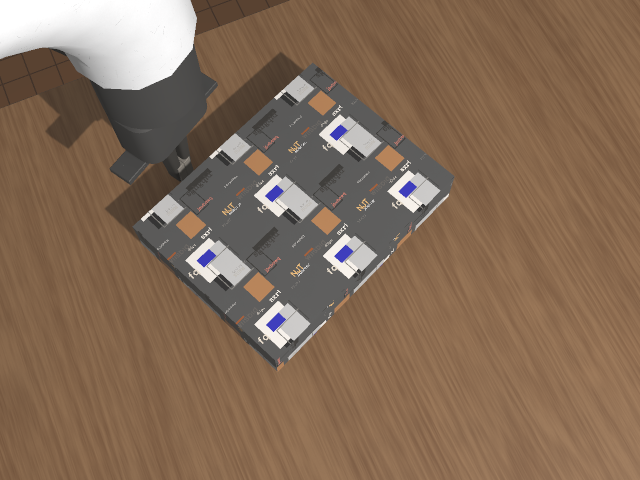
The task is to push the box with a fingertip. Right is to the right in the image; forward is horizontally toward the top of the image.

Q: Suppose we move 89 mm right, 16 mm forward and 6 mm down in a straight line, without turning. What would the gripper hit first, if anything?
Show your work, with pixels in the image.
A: Path of the gripper's tip: (181, 171) to (295, 156)
Height above the table: 7 mm to 2 mm
After 19 mm, a finger hits the box at (204, 165).
Answer: The box
